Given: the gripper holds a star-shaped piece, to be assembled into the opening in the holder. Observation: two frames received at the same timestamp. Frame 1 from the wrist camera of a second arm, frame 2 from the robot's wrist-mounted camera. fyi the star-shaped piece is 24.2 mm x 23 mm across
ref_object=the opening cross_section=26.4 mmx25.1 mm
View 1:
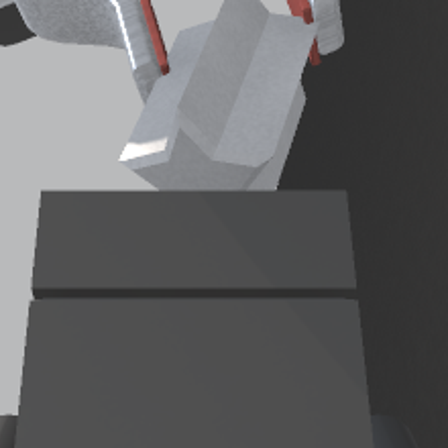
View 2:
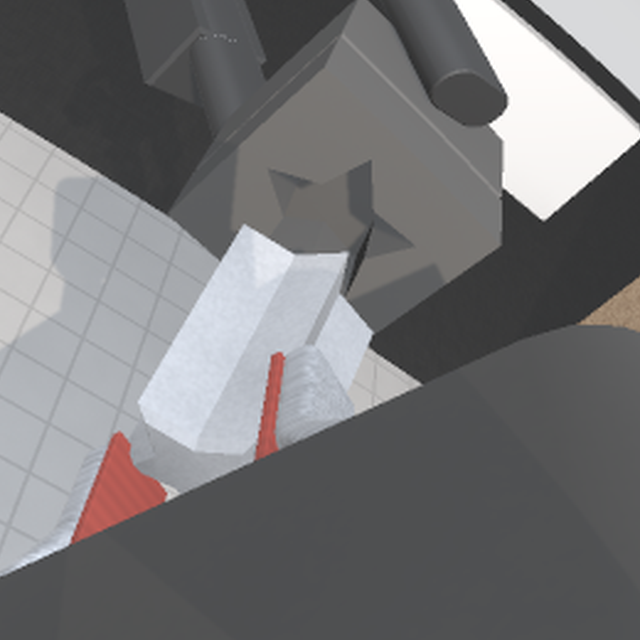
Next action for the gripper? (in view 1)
Swing the star-shaped piece's rear end 16° left, pivoting on its leading end. Twist it 15° counterclockwise, as seen from its rear end. Shift the star-shaped piece 1 mm left and 2 mm farther from the camera. Then push it straight in.
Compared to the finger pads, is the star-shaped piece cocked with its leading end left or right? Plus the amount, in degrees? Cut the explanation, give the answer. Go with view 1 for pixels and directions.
left, 26°
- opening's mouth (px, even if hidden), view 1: (193, 294)
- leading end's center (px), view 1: (197, 186)
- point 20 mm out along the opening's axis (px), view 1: (193, 190)
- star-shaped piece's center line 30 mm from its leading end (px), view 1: (247, 61)
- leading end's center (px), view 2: (297, 284)
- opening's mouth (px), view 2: (330, 227)
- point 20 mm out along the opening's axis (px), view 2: (308, 294)
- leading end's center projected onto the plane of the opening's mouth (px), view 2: (319, 222)
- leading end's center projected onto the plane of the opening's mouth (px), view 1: (198, 286)
